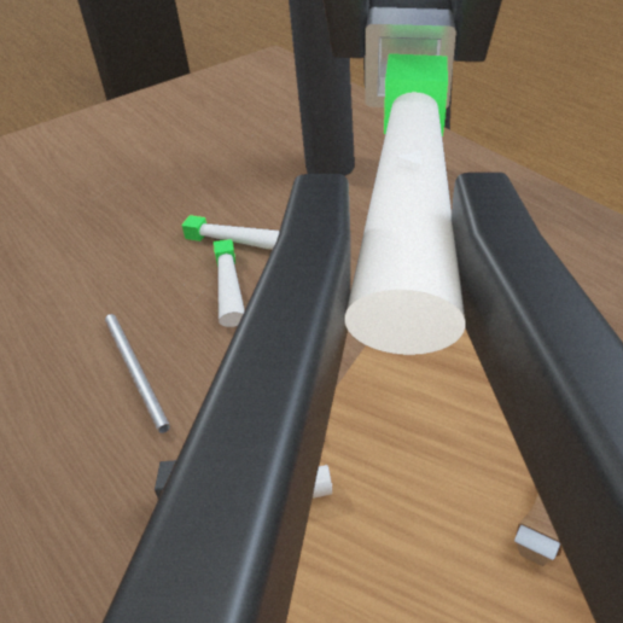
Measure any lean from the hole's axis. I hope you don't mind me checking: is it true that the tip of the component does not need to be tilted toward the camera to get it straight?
Yes
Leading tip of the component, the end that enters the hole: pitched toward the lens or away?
Toward the lens
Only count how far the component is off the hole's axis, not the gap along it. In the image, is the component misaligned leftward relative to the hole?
No
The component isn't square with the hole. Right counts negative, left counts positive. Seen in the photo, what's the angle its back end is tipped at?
2°
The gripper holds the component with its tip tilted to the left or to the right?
The tip is tilted to the right.
